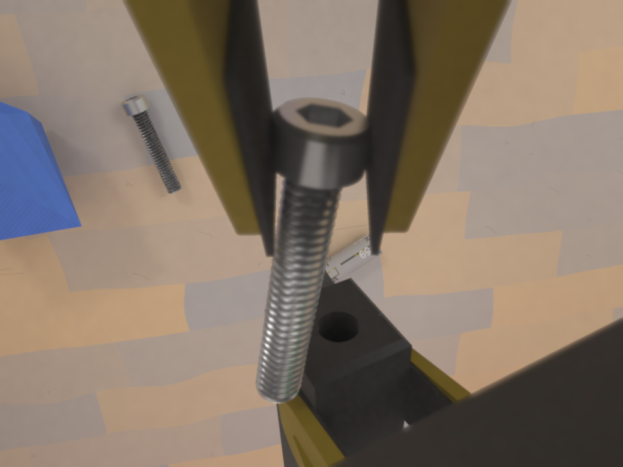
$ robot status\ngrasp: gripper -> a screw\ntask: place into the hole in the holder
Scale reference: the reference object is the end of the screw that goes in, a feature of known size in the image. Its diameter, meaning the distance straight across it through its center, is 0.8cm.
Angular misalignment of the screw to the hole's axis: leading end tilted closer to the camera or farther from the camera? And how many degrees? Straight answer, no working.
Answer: 0.6° farther

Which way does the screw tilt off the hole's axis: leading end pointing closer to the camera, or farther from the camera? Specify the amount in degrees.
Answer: 0.6° farther

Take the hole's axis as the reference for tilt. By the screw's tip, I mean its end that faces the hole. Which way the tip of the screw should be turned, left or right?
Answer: It should be turned to the right.

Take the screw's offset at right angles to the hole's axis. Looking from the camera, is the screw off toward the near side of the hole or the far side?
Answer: Near side

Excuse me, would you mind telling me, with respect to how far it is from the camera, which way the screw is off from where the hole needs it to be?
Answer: Too near the camera
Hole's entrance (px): (338, 326)
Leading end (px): (277, 385)
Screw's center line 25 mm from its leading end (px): (296, 277)
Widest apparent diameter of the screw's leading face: 44 px
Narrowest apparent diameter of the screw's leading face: 36 px
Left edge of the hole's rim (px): (317, 327)
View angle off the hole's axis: 44.6°
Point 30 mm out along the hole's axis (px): (336, 196)
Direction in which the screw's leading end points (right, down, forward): [-0.15, 0.81, 0.57]
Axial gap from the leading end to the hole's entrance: 0.8 mm
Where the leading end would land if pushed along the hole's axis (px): (277, 388)
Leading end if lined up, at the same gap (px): (338, 323)
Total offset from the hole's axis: 18.5 mm
